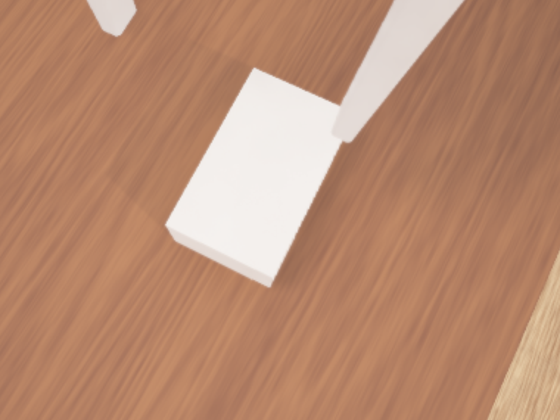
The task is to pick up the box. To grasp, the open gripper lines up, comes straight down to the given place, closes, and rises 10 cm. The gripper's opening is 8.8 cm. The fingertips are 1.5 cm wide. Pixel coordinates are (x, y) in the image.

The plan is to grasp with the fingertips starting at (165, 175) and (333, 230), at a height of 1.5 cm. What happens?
It's held firmly, and lifts cleanly.
